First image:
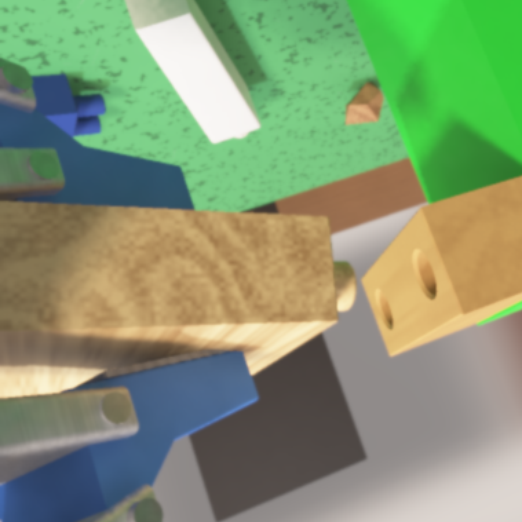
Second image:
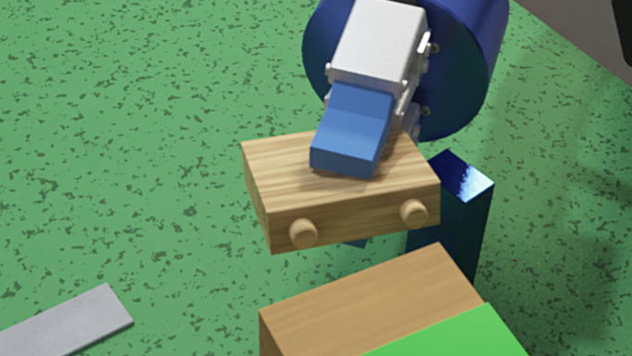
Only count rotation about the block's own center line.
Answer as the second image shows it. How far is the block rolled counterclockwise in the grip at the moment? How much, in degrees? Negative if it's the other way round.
1
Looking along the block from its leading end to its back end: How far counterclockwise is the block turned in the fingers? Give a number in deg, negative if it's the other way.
1
